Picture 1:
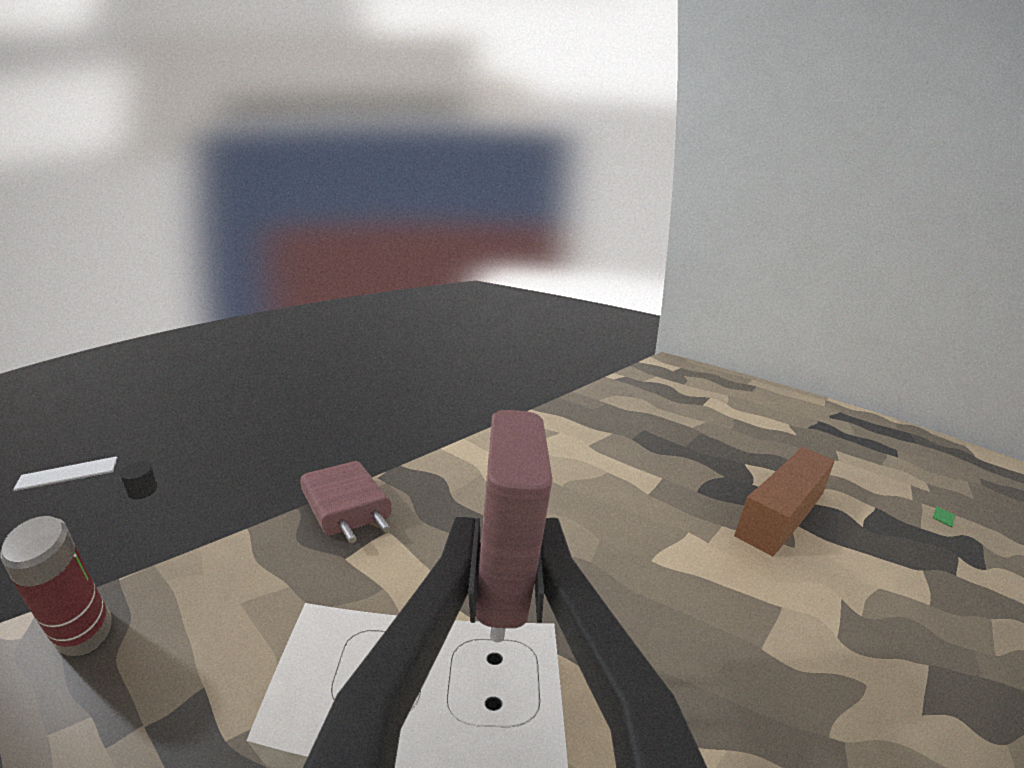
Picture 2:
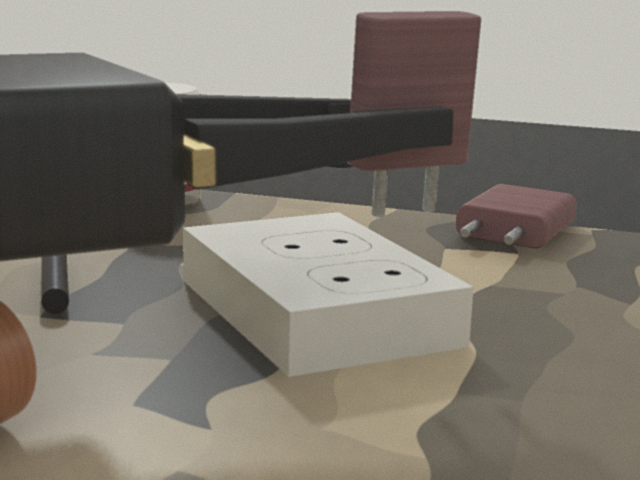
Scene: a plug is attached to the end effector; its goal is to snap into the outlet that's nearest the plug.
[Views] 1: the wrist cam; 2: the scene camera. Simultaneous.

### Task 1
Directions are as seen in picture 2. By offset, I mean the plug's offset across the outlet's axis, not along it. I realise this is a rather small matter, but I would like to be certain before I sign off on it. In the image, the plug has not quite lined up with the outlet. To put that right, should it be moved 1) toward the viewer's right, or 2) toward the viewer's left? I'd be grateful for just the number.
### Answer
2
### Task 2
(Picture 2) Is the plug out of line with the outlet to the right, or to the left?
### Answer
right
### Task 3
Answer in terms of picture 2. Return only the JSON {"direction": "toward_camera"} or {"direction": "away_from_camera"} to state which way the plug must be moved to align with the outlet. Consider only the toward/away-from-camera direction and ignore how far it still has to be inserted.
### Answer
{"direction": "toward_camera"}
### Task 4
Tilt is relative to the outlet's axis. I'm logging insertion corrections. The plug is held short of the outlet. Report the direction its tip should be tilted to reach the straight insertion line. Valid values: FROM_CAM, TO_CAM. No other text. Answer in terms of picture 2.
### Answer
TO_CAM
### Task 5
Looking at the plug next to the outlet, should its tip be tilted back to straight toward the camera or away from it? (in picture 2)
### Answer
Its tip should be tilted back toward the camera.
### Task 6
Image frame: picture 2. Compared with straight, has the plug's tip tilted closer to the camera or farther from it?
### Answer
Farther from the camera.
